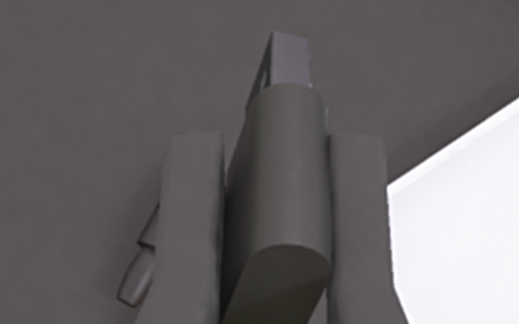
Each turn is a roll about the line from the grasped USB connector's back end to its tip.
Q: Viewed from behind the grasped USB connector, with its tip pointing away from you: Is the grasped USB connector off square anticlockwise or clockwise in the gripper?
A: Clockwise

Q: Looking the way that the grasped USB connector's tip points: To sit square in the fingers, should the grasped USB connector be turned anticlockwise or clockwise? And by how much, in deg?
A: 15° anticlockwise

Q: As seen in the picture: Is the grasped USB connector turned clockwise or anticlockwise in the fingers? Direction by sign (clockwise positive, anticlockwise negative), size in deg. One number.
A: +15

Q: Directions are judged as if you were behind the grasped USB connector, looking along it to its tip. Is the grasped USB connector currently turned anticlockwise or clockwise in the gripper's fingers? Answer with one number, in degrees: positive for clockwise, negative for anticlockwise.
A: +15
